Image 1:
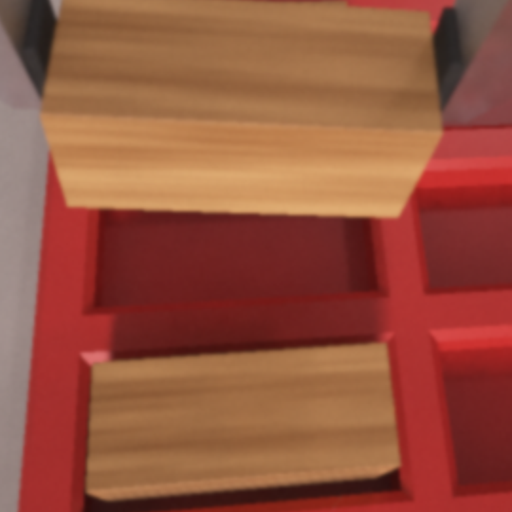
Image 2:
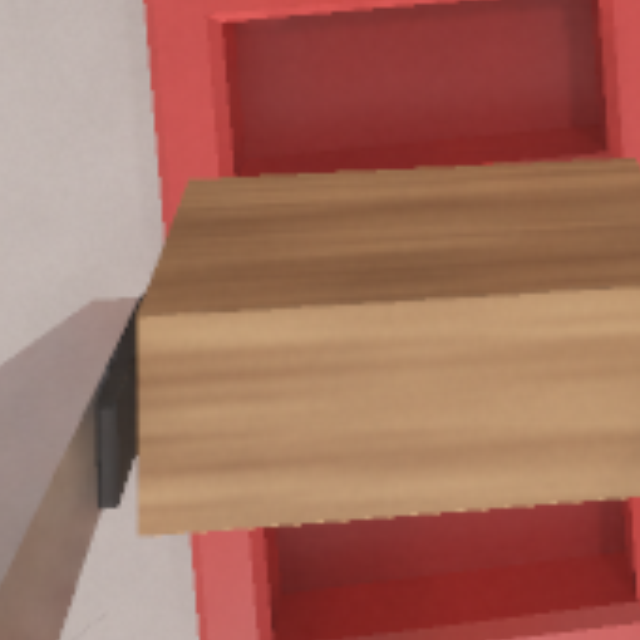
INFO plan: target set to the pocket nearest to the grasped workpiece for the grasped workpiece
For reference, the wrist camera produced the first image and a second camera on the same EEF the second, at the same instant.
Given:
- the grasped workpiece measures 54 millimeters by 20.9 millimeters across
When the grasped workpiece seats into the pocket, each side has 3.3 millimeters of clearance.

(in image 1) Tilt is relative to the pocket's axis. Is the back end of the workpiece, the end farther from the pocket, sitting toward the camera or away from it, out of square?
Away from it
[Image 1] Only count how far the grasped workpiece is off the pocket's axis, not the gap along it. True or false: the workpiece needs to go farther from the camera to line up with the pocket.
True
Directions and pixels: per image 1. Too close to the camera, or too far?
Too close.
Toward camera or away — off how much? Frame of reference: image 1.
1 mm toward the camera.
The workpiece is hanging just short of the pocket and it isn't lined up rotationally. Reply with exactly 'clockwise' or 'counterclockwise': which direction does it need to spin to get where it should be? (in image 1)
counterclockwise
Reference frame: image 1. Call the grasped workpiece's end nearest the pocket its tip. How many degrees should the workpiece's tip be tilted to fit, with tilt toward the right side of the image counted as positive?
2°
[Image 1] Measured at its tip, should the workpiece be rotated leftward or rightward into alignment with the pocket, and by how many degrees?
Rightward, 2°
